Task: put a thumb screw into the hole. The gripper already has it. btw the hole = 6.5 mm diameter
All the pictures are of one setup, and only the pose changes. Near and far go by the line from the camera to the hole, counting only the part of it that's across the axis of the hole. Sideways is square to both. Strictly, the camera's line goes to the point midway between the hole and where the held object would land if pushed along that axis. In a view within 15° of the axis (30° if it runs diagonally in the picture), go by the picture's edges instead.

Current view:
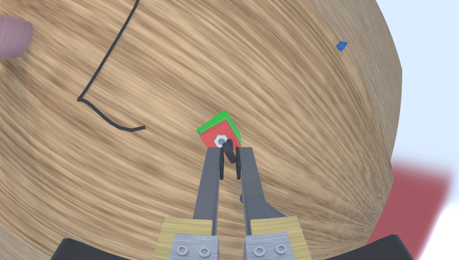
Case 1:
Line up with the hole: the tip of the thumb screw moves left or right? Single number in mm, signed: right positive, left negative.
-6.9

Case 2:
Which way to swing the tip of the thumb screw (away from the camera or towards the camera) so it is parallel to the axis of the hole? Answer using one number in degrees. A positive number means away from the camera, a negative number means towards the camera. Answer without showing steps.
0

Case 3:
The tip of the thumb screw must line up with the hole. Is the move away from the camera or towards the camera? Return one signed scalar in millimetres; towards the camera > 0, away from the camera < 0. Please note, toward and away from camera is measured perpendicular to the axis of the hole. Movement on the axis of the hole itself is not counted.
-0.3
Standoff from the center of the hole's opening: 0.2 mm

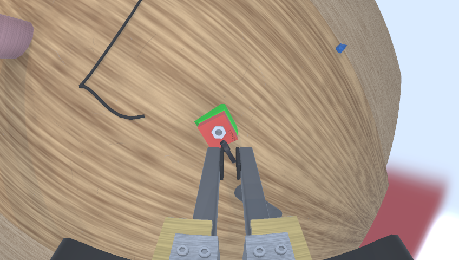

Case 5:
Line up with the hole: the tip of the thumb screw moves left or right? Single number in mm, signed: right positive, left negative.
-4.9

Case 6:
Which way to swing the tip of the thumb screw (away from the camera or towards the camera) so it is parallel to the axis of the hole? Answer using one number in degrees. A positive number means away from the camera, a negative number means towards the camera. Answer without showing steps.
-4

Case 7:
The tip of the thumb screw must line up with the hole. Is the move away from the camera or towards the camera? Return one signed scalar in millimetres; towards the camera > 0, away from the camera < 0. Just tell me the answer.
+6.9
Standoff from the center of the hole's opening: 6.7 mm

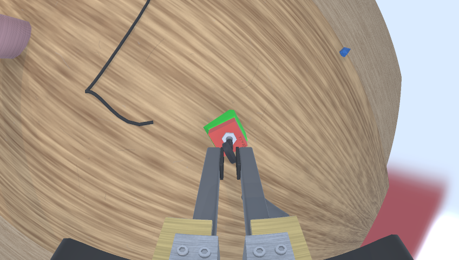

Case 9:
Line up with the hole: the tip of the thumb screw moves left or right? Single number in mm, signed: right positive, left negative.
0.0

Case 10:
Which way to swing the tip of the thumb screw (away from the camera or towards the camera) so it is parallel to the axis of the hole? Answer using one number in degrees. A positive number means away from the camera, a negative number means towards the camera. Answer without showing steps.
0

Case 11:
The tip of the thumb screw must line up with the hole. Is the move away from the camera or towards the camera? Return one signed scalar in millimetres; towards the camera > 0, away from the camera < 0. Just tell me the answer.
0.0
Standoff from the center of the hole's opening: 4.9 mm

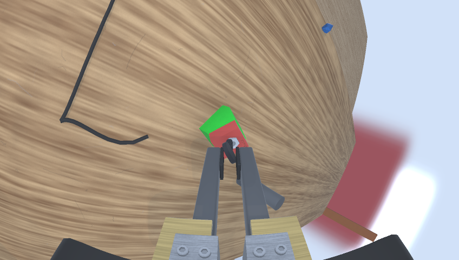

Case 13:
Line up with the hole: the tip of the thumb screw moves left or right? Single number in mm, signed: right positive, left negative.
+1.8

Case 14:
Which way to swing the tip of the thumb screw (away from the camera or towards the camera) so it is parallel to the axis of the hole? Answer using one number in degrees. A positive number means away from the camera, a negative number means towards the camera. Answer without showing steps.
-19

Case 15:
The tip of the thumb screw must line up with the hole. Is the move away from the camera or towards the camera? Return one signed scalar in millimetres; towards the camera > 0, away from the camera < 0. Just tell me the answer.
-5.2
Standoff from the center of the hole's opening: 1.1 mm

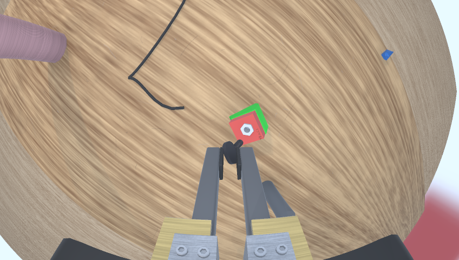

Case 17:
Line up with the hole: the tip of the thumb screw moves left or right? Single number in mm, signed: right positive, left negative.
0.0

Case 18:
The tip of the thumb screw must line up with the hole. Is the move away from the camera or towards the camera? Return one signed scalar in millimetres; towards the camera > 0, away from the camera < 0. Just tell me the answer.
+1.6
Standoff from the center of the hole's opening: 24.2 mm
